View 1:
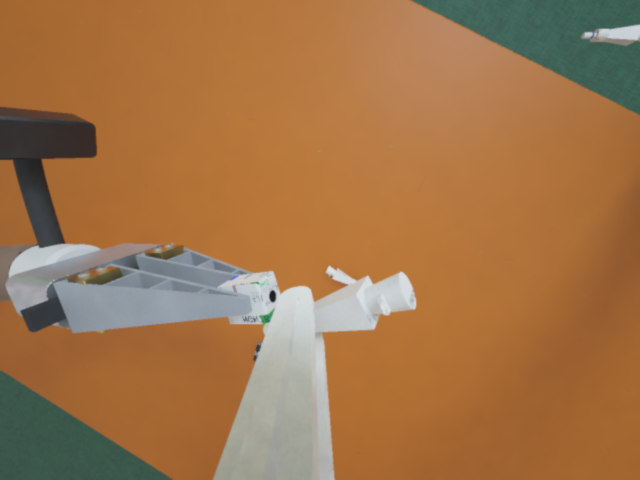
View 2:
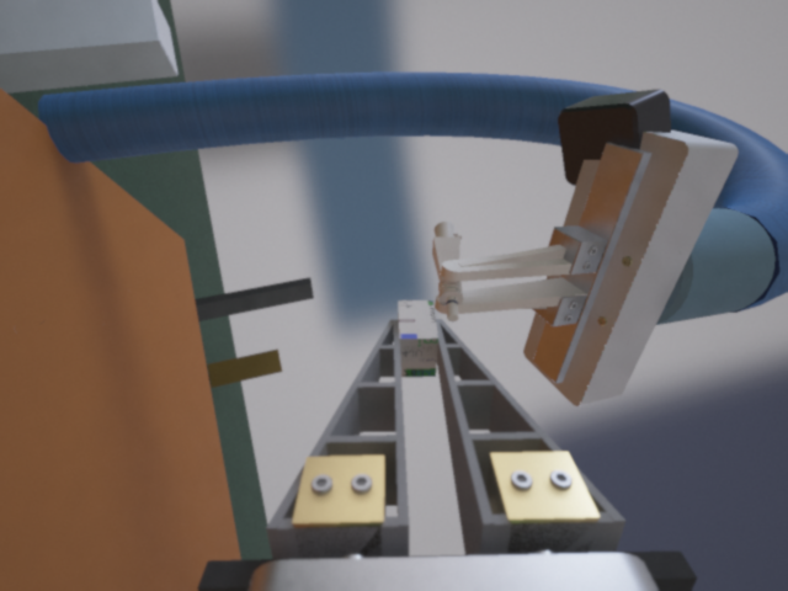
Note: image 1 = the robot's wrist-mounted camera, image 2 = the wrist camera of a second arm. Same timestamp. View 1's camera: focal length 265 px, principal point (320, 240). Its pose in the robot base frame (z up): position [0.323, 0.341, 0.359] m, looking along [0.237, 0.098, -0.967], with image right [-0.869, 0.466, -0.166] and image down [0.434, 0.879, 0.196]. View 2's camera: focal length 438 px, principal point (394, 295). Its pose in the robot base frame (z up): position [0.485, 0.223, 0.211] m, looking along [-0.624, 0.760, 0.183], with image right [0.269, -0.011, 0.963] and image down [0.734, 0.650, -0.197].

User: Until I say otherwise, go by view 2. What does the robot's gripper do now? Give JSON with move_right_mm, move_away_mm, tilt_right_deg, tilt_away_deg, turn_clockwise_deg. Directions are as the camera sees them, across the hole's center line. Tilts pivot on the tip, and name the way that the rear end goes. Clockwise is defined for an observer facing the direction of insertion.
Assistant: {"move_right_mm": -16.1, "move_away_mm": -8.6, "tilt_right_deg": -4, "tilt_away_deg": 14, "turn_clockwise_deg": 0}
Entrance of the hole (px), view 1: (272, 296)
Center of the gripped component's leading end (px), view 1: (267, 330)
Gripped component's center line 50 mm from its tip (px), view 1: (382, 297)
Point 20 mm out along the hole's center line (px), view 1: (310, 293)
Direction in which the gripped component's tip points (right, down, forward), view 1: [-0.79, 0.36, 0.50]
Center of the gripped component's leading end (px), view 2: (453, 318)
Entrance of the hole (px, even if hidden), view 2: (414, 318)
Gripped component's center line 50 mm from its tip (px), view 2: (445, 239)
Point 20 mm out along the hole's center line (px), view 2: (411, 290)
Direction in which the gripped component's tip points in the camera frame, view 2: [-0.01, 0.76, -0.65]
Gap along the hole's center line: 7 mm
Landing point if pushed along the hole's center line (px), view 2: (455, 328)
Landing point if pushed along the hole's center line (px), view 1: (254, 329)
